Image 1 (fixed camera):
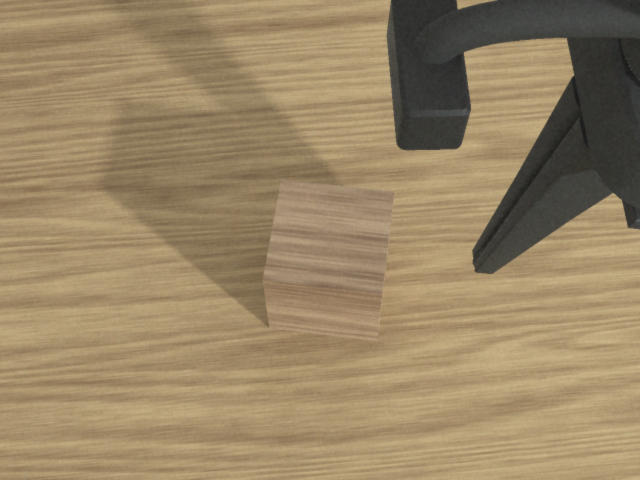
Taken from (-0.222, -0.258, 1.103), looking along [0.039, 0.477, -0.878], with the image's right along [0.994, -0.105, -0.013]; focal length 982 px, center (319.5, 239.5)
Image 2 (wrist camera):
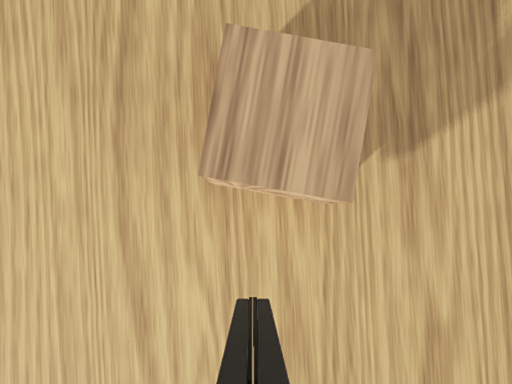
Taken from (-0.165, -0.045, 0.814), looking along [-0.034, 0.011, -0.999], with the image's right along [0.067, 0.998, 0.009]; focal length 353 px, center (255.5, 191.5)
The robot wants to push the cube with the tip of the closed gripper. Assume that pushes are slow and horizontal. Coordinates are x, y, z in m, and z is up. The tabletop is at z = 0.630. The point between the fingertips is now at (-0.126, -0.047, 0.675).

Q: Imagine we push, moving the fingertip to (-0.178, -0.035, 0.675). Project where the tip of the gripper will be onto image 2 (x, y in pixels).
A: (274, 171)

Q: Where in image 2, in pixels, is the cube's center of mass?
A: (282, 128)

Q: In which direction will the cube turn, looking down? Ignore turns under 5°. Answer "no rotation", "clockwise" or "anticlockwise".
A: no rotation
